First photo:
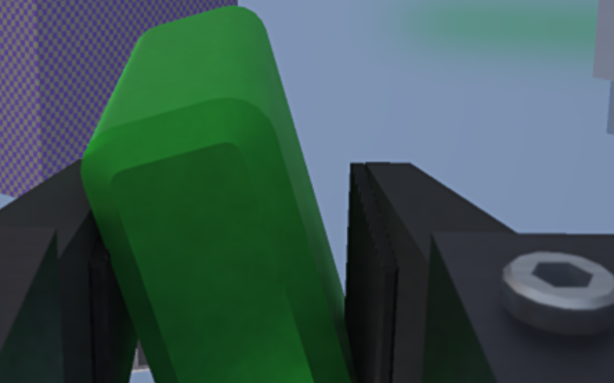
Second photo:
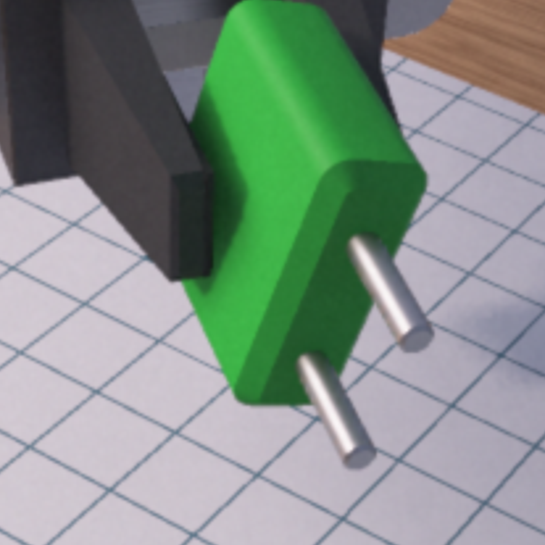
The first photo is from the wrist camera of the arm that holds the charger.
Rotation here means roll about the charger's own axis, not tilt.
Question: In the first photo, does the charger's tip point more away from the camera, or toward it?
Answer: Away
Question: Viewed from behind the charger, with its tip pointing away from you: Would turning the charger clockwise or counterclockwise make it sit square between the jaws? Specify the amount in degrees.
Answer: 17° clockwise
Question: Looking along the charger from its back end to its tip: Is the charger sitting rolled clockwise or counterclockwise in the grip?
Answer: Counterclockwise
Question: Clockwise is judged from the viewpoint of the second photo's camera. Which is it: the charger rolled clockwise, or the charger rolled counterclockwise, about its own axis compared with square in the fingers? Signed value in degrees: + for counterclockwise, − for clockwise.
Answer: -17
